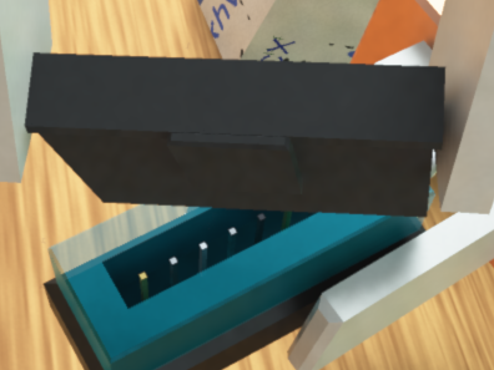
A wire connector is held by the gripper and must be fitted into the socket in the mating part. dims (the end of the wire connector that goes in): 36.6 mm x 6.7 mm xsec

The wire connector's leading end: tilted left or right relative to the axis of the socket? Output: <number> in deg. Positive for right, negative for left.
9

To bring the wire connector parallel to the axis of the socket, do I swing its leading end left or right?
Left

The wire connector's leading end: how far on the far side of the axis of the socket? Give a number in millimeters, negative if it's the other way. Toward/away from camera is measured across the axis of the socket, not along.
-2

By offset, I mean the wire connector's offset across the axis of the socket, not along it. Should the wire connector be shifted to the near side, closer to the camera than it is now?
No

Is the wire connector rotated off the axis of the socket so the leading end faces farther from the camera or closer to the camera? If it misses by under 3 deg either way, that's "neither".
Farther

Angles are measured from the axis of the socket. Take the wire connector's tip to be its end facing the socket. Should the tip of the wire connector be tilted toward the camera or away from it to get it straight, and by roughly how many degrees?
Toward the camera, 11°

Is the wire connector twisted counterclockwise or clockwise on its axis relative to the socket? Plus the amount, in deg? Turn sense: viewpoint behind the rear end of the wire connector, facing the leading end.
35 deg clockwise

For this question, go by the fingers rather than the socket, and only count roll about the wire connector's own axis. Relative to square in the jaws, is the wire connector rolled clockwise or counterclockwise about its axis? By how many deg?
1 deg clockwise

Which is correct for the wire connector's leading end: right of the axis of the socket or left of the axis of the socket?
Right

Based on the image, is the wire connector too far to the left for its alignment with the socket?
No
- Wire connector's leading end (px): (265, 182)
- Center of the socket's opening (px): (247, 219)
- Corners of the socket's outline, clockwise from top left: (101, 261), (356, 137), (384, 178), (128, 309)
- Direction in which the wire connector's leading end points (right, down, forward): [0.07, 0.27, 0.96]
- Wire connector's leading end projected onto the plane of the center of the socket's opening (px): (258, 235)
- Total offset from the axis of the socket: 3 mm
